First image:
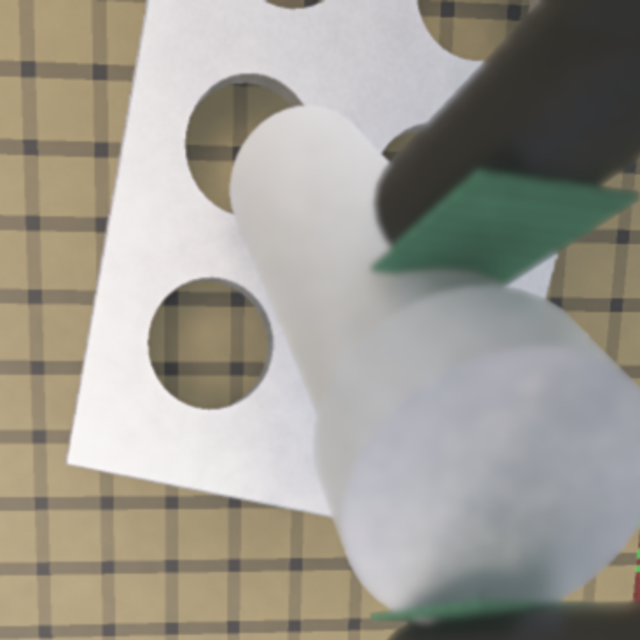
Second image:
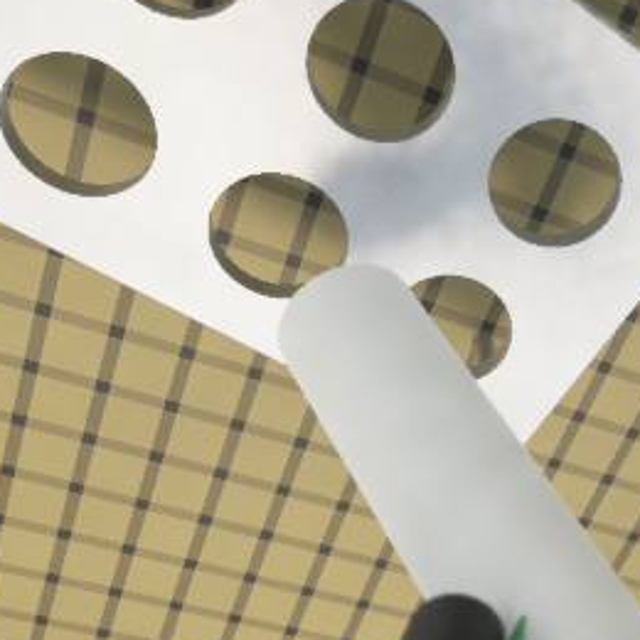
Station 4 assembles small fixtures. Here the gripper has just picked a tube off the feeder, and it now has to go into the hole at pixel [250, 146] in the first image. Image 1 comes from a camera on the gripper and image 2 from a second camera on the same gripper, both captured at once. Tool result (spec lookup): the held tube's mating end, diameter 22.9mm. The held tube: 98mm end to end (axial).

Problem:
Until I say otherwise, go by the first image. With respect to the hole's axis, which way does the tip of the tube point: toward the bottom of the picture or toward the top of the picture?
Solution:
Up
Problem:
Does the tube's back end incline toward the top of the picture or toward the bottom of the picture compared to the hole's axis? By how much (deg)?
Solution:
26° down
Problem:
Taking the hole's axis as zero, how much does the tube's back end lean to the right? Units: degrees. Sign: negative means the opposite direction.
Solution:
-1
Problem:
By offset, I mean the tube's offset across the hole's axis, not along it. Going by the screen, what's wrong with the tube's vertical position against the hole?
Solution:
It's low
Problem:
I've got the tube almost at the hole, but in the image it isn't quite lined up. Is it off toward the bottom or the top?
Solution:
bottom
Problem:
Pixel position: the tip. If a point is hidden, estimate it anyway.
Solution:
(300, 184)
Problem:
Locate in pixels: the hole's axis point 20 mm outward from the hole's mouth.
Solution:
(273, 114)
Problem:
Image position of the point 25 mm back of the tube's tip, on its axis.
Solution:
(331, 233)
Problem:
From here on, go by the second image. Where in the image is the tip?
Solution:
(344, 319)
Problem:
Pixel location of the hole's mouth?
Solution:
(279, 237)
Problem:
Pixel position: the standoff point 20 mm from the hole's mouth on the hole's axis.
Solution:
(268, 289)
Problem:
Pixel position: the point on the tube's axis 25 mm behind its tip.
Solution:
(409, 418)
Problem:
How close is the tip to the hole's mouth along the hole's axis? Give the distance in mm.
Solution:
27.6 mm
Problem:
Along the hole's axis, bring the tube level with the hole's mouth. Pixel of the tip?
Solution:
(351, 246)
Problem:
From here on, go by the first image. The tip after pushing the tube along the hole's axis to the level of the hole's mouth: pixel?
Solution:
(265, 217)
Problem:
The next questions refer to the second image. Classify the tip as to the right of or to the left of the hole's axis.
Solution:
Right
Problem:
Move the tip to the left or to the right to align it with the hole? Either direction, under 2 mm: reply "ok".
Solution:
Left
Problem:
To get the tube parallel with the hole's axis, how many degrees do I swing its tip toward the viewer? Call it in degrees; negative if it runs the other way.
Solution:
-6
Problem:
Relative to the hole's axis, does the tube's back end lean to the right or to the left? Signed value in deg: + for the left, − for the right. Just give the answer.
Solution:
-26
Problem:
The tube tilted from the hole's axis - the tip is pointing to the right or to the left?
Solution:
Left
